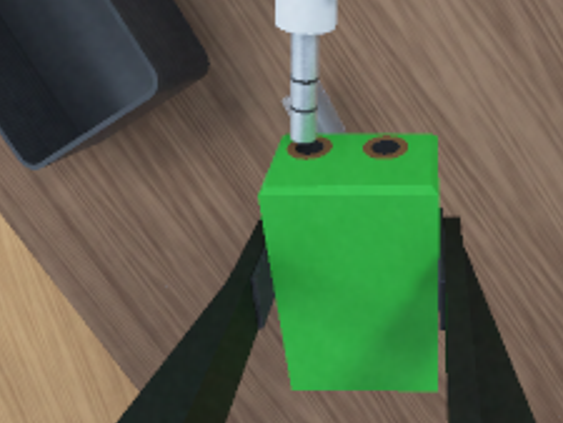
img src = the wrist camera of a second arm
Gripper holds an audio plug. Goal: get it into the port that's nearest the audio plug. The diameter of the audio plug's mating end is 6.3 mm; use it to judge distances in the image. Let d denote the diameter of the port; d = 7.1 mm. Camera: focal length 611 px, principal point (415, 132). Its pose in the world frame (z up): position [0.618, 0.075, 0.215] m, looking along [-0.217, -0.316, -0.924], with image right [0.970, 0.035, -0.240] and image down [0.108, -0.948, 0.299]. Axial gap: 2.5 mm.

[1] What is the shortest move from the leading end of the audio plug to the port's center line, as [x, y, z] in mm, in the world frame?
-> [1.1, 0.2, -0.8]
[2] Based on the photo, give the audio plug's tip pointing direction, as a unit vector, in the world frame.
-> [-0.11, -0.98, -0.16]
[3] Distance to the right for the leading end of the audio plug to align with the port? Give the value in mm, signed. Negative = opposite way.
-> 1.3
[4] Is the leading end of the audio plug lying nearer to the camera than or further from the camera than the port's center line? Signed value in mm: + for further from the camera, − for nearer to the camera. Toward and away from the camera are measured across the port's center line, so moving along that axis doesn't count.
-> -0.3
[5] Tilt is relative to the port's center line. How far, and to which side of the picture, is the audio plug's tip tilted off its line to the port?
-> 6.9° to the left
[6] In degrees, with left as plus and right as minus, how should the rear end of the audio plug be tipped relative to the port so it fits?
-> +6.9°
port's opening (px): (309, 147)
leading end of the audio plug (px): (303, 139)
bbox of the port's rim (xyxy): [295, 140, 324, 154]
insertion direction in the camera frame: [0.01, 0.87, 0.50]
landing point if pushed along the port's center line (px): (304, 148)
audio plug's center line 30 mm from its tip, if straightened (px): (289, 23)
